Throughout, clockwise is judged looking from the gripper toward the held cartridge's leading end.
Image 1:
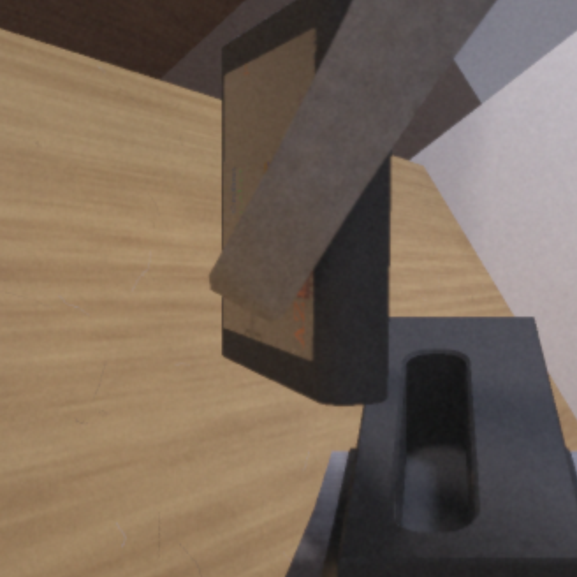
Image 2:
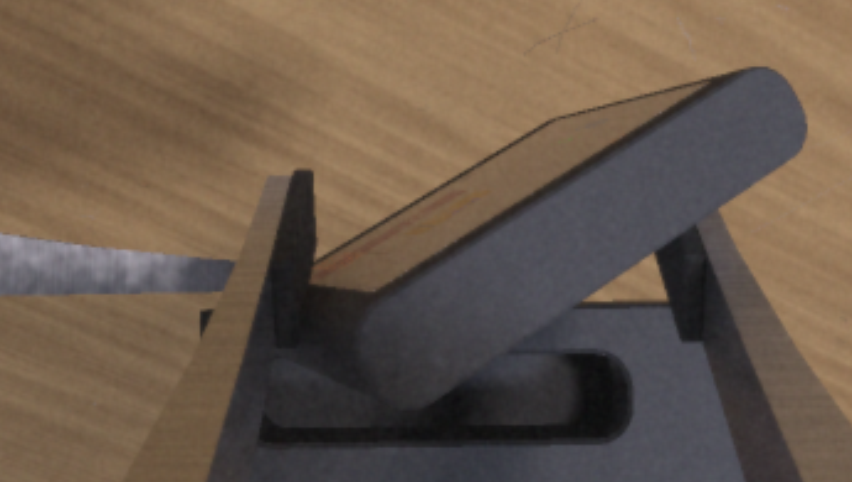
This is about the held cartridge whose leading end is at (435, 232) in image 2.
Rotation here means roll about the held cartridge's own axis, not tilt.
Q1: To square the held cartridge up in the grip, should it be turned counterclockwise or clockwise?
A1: clockwise
